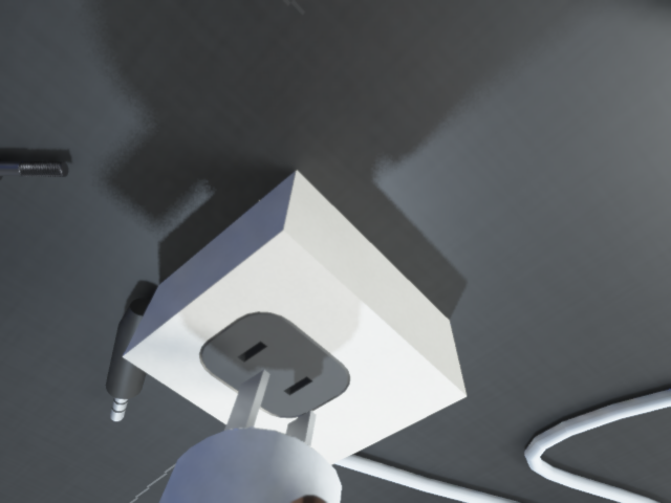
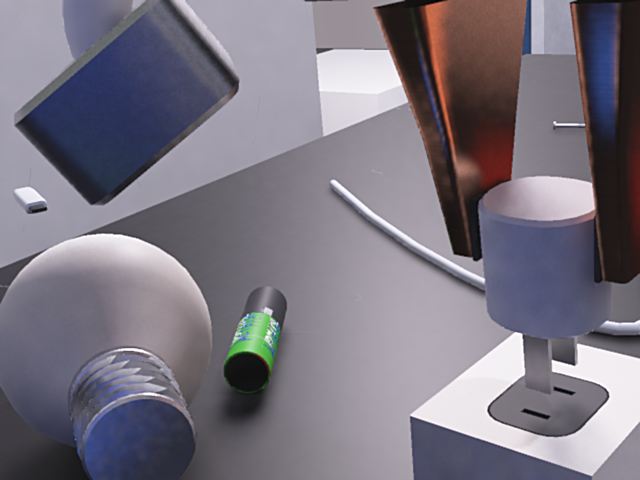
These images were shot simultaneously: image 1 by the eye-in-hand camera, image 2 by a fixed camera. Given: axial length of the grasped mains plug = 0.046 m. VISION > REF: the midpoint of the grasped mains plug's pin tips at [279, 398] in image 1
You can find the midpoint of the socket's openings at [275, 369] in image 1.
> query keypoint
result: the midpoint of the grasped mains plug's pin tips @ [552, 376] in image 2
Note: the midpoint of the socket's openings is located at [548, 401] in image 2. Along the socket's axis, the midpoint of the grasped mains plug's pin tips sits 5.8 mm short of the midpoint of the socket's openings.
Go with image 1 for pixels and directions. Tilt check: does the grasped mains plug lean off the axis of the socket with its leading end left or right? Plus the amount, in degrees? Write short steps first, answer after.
Leading end at [279, 398]
20 mm back along its center line: [253, 494]
If it were straight, that would be at [264, 501]
The difference has a component of 11.1 px left
At about 6.42 px/mm, that's 11.1 / 6.42 = 1.7 mm
Its rear end leans asin(1.7 / 20) = 5° that way, so its leading end points right
Answer: right, 5 degrees
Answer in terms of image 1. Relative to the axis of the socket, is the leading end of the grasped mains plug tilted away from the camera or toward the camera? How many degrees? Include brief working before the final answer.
Leading end at [279, 398]
20 mm back along its center line: [253, 494]
If it were straight, that would be at [264, 501]
The difference has a component of 4.4 px toward the camera
At about 3.52 px/mm, that's 4.4 / 3.52 = 1.2 mm
Its rear end leans asin(1.2 / 20) = 3° that way, so its leading end points away from the camera
Answer: away, 3 degrees
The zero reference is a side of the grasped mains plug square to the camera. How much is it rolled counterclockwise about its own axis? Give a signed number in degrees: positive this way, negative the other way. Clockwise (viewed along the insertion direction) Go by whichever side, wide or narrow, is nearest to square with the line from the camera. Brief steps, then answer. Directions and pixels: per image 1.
Across its leading end, its midline runs from [253, 375] to [304, 419]
Square to the camera, that would run from [243, 388] to [315, 407]
So it's rolled about 35° clockwise
Answer: -35
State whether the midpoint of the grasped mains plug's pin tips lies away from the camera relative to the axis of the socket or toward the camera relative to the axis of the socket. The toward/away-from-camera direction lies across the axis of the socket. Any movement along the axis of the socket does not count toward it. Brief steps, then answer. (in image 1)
Image 1: leading end at [279, 398], socket at [275, 369]
Image 2: leading end at [552, 376], socket at [548, 401]
Let g be the gap along the axis, d the offset away from image 1's camera, and s the offset to the right in image 1
s ≈ 1.6 mm
In image 1 it looks 5.1 mm out along the axis: 0.75 g + 0.67 d - 0.01 s = 5.1
In image 2 it looks 0.9 mm across the axis (right is positive): 0.98 d - 0.2 s = 0.9
Solving: g = 5.7 mm, d = 1.2 mm
Answer: away
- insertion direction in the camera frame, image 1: [0.03, -0.55, 0.83]
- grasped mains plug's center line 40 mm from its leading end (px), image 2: [544, 221]
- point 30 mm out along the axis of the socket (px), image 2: [548, 283]
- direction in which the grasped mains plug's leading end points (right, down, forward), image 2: [0.15, 0.90, 0.41]
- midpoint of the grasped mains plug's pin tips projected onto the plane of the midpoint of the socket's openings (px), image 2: [552, 398]
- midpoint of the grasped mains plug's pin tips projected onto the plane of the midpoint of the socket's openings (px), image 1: [283, 374]
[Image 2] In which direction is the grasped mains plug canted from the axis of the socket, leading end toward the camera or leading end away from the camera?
away
